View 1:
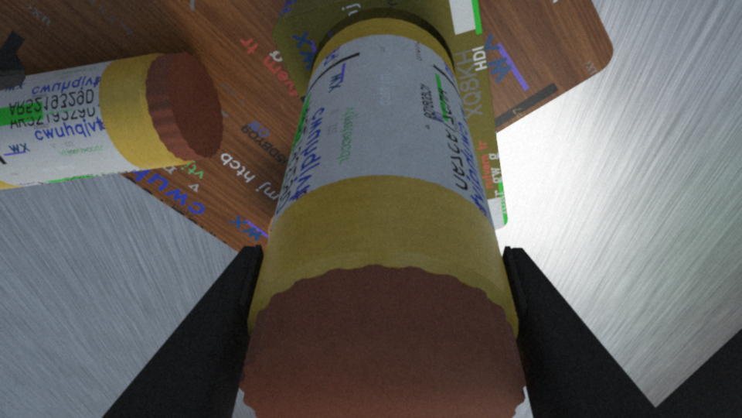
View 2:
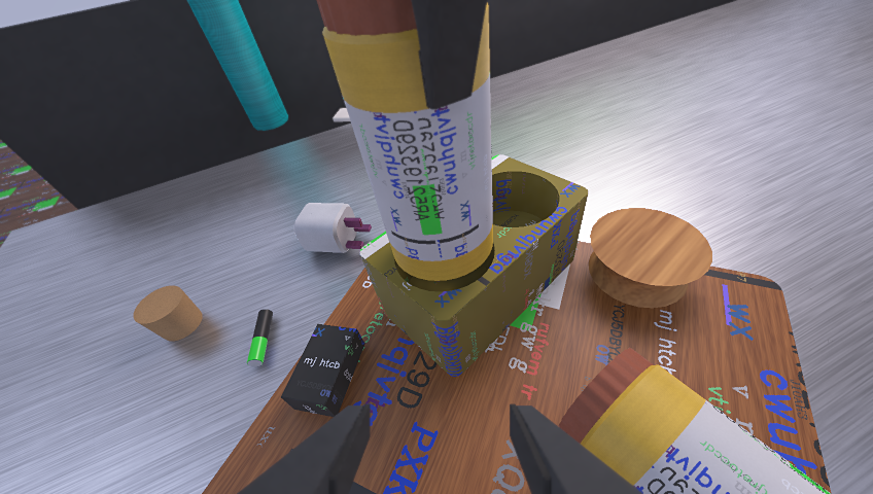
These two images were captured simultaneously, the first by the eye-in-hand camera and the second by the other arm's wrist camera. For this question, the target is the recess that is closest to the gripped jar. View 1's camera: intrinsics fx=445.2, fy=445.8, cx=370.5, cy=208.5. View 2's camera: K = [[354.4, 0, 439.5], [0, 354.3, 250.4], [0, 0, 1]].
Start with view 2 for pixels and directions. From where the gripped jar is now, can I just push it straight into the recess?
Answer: Yes. It's lined up and straight, so push it straight in.
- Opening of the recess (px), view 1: [382, 82]
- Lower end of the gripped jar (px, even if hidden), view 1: [382, 89]
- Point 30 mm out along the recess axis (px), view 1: [382, 118]
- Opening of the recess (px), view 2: [443, 251]
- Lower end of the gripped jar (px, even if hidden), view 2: [442, 243]
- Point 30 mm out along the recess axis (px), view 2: [437, 214]
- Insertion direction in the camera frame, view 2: [0.12, 0.69, 0.72]
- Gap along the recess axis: 6.6 mm
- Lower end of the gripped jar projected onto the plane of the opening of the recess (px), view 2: [443, 251]
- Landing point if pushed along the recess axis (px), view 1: [382, 82]
